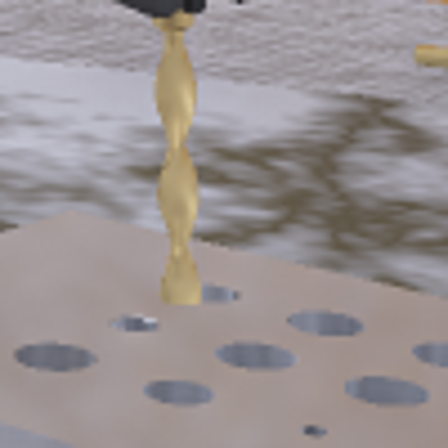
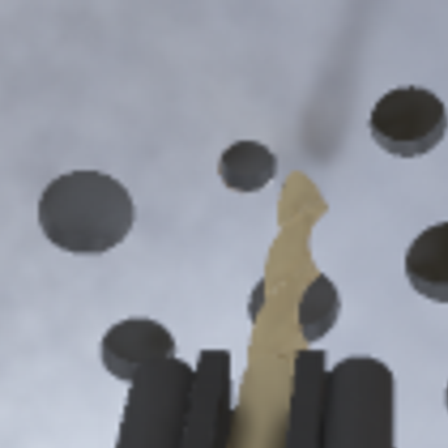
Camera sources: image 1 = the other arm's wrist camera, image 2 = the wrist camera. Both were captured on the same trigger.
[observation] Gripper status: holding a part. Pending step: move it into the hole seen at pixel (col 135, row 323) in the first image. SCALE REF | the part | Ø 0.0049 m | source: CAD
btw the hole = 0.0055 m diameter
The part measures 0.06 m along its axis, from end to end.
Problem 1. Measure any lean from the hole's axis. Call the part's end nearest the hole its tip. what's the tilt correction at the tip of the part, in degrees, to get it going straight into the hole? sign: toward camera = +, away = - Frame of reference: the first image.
+2°
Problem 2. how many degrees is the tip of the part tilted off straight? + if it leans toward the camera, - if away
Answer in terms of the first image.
-2°
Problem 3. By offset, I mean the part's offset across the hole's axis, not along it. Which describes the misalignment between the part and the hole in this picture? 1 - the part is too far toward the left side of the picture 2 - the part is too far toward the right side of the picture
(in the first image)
2
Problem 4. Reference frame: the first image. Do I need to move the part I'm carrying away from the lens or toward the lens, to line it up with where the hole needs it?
I need to move it toward the lens.
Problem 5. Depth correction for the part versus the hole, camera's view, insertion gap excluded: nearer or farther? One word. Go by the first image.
nearer
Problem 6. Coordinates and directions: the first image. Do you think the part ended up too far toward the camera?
No
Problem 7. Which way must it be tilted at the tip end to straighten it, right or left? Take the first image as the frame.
left
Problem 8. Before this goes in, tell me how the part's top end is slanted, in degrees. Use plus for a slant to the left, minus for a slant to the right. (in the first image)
+5°
